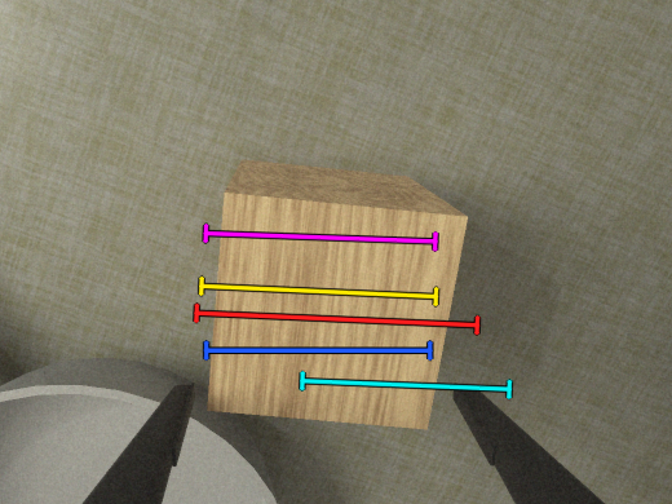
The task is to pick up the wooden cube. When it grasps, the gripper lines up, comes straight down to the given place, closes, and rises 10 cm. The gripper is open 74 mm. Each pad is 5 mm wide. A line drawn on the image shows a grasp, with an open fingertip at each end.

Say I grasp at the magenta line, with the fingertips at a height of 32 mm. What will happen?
It's held firmly, and lifts cleanly.
